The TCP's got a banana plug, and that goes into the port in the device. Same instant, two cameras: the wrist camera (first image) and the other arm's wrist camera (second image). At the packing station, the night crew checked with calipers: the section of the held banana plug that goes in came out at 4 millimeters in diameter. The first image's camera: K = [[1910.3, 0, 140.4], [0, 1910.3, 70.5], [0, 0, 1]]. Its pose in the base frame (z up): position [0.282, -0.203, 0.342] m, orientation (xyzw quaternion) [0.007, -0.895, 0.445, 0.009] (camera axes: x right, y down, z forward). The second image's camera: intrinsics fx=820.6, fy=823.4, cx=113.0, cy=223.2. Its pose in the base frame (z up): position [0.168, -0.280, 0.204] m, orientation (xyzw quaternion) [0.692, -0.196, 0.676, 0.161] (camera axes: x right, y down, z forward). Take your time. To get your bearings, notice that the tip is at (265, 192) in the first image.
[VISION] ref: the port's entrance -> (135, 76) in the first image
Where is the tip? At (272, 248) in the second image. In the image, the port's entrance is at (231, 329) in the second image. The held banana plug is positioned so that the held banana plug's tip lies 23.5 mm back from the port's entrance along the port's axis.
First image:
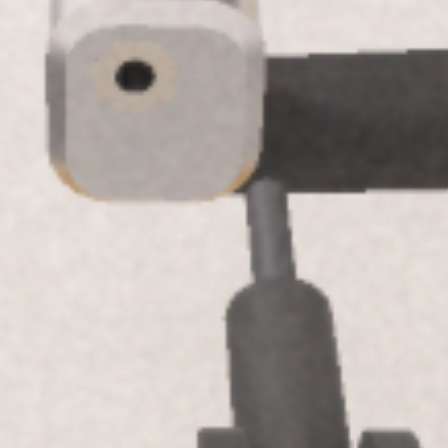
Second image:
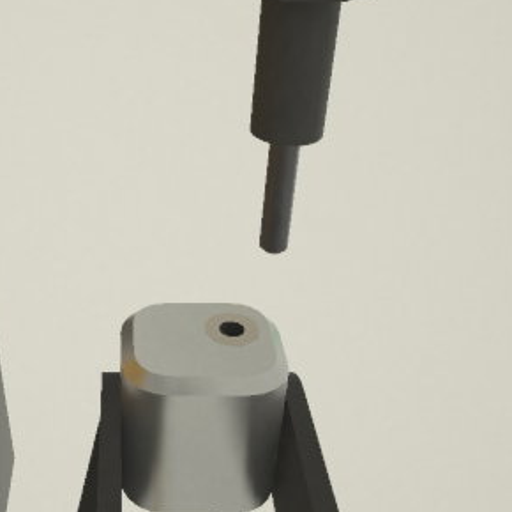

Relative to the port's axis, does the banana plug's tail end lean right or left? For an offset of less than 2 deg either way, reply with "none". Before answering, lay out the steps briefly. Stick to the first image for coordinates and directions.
Tip at (265, 192)
30 mm back along its center line: (288, 414)
If it were straight, that would be at (288, 414)
The difference has a component of 0.0 px right
At about 12.1 px/mm, that's 0.0 / 12.1 = 0.0 mm
Its tail end leans asin(0.0 / 30) = 0° that way
=> none
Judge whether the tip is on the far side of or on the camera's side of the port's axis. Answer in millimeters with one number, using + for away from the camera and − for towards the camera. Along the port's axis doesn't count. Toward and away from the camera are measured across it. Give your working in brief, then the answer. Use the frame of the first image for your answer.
The first image: tip at (265, 192), port at (135, 76)
The second image: tip at (272, 248), port at (231, 329)
Let g be the gap along the axis, d the offset away from the first image's camera, and s the offset to the right in the first image
s ≈ 12.4 mm
In the first image it looks 11.3 mm out along the axis: 0.56 g + 0.83 d - 0.04 s = 11.3
In the second image it looks 11.8 mm out along the axis: 0.8 g - 0.15 d - 0.58 s = 11.8
Solving: g = 23.4 mm, d = -1.6 mm
=> -1.6
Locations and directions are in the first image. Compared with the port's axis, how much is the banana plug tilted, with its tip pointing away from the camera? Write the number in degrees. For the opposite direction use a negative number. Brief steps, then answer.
Tip at (265, 192)
30 mm back along its center line: (288, 414)
If it were straight, that would be at (288, 414)
The difference has a component of 0.0 px away from the camera
At about 8.79 px/mm, that's 0.0 / 8.79 = 0.0 mm
Its tail end leans asin(0.0 / 30) = 0° that way
=> 0
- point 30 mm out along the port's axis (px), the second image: (246, 169)
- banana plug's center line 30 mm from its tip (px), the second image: (296, 41)
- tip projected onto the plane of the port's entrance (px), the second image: (258, 377)
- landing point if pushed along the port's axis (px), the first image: (251, 56)
